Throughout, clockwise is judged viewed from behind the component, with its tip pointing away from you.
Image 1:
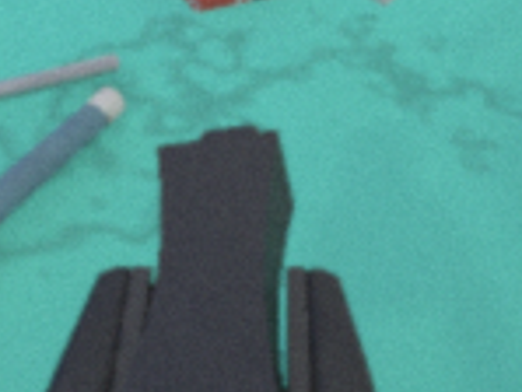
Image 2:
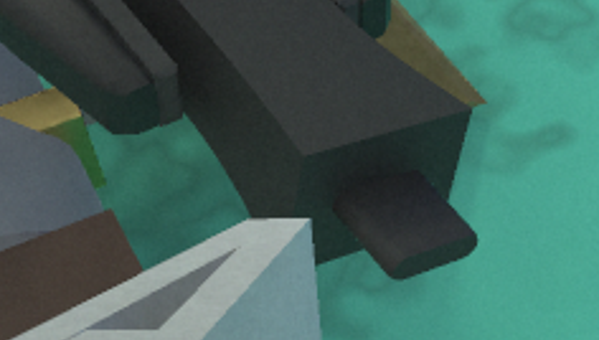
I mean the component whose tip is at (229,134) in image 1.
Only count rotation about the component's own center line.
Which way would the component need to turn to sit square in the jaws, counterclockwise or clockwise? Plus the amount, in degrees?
Clockwise, 11 deg
